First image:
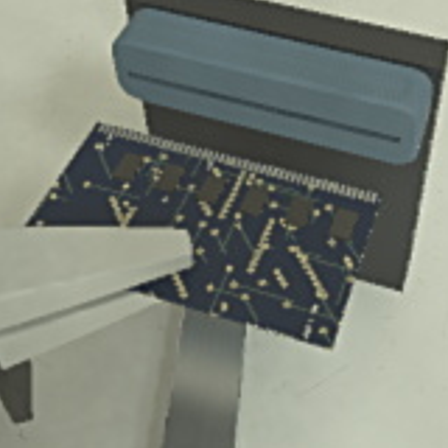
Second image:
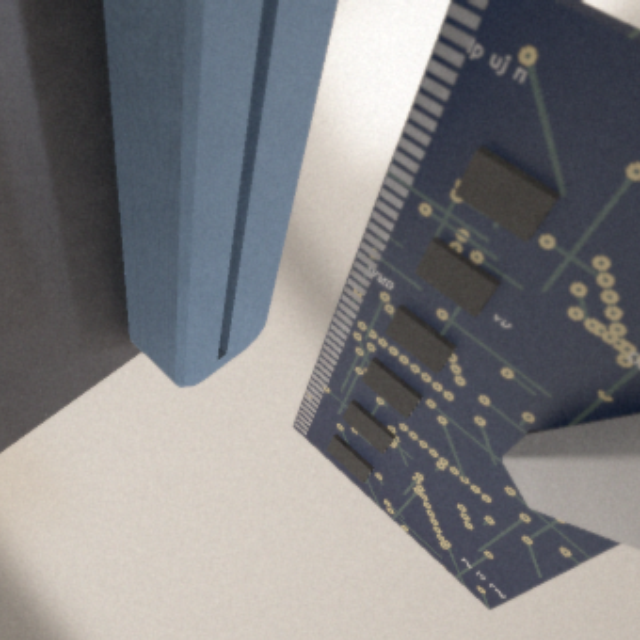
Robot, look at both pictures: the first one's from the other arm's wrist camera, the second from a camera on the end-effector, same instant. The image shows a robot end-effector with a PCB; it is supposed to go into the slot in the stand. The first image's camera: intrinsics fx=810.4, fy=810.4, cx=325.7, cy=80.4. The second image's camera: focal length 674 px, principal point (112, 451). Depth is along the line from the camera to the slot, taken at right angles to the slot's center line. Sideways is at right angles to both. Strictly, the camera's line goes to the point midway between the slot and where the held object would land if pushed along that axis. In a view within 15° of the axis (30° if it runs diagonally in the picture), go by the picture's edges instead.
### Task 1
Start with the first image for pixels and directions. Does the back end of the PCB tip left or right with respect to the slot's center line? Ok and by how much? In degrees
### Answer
0°
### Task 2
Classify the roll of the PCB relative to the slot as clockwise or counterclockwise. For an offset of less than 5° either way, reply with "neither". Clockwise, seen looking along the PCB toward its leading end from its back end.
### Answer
neither
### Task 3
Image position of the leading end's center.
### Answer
(234, 158)
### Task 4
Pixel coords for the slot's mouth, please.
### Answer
(259, 106)
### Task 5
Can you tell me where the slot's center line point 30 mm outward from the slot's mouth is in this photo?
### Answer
(226, 171)
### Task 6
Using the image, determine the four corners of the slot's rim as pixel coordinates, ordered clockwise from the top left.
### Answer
(130, 71), (396, 136), (395, 143), (131, 78)
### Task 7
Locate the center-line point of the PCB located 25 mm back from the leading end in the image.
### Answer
(204, 218)
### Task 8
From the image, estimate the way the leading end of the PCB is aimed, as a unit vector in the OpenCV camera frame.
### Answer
[0.29, -0.66, 0.70]
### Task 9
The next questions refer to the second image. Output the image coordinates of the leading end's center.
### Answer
(347, 282)
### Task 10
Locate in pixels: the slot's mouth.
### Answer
(243, 198)
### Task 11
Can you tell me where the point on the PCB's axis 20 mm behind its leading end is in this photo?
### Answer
(447, 361)
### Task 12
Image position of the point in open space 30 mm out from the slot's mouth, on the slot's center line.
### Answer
(376, 302)
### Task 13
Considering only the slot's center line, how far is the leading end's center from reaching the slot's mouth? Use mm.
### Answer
24.1 mm
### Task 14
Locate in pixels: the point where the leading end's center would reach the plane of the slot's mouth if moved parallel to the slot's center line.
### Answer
(243, 201)
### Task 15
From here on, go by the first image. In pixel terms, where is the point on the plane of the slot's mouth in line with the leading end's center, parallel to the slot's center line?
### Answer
(260, 106)
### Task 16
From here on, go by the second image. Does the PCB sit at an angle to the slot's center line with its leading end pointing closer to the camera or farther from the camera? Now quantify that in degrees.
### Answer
0°
